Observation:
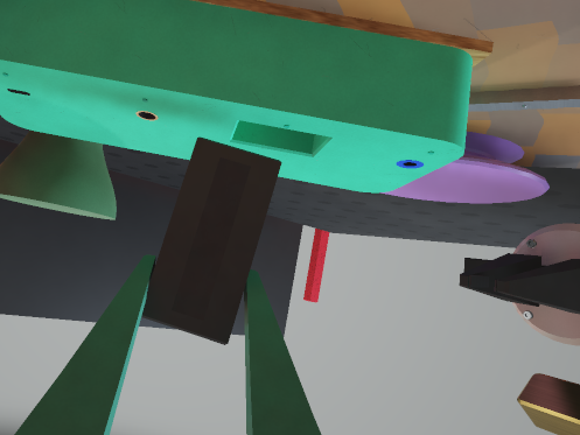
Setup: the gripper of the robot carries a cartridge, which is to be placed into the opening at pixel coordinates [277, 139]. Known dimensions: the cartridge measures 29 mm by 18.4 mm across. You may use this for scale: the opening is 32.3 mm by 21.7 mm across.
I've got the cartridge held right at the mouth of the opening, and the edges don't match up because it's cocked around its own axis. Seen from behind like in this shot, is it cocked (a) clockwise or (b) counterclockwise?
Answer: b
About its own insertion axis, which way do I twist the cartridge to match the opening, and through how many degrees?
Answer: Clockwise, through 3 degrees.
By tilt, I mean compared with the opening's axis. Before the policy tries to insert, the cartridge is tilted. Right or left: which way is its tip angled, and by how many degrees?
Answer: Right, 7 degrees
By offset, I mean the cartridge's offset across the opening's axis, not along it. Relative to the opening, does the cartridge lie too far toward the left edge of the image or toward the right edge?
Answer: It lies too far toward the left edge.
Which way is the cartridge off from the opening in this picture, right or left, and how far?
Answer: Left, 13.2 mm
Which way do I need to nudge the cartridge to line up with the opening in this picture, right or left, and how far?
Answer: Right, 13.2 mm
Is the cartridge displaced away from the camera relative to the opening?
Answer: No
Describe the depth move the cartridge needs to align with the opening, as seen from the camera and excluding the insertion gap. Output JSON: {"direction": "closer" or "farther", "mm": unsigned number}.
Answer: {"direction": "farther", "mm": 12.7}
